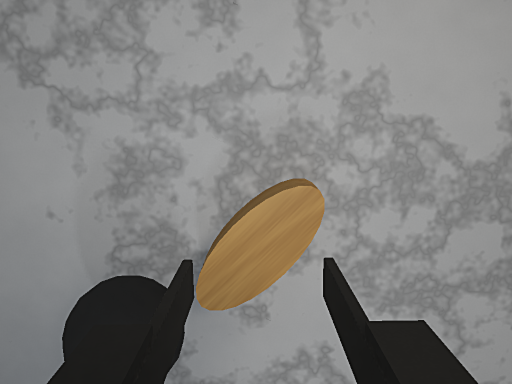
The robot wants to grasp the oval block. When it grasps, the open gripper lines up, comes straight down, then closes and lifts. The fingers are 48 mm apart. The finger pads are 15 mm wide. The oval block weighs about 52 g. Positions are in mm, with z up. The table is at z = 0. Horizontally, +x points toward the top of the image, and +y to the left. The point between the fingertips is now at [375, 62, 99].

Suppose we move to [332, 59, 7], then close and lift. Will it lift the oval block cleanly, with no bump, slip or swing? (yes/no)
no

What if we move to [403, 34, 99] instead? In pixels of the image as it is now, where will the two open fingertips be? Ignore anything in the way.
[269, 204] and [403, 202]

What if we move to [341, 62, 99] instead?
[196, 362] and [320, 360]

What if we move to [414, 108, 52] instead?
[110, 162] and [212, 160]

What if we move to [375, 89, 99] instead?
[121, 278] and [250, 276]

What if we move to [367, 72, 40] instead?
[192, 248] and [283, 247]

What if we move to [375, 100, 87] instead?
[103, 267] and [222, 265]

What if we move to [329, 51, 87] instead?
[226, 370] and [340, 369]
